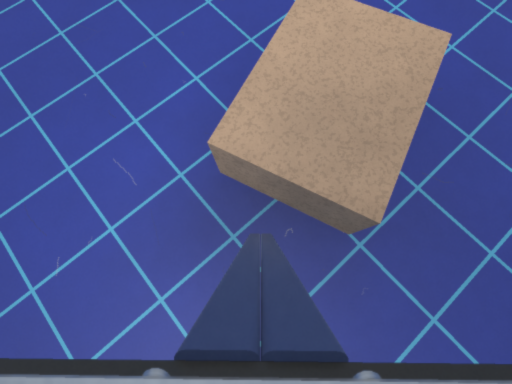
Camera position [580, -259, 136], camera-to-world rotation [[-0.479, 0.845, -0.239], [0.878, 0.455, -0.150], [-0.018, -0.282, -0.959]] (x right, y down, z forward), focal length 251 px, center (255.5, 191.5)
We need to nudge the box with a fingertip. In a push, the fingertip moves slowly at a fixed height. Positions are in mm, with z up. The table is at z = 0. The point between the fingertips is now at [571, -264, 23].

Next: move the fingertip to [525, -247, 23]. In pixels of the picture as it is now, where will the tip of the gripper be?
[336, 171]

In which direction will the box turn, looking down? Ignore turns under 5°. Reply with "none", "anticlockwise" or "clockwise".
anticlockwise

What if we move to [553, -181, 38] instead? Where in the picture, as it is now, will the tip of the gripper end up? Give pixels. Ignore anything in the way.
[489, 303]

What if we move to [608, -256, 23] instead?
[235, 331]

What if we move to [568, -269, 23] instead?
[254, 228]
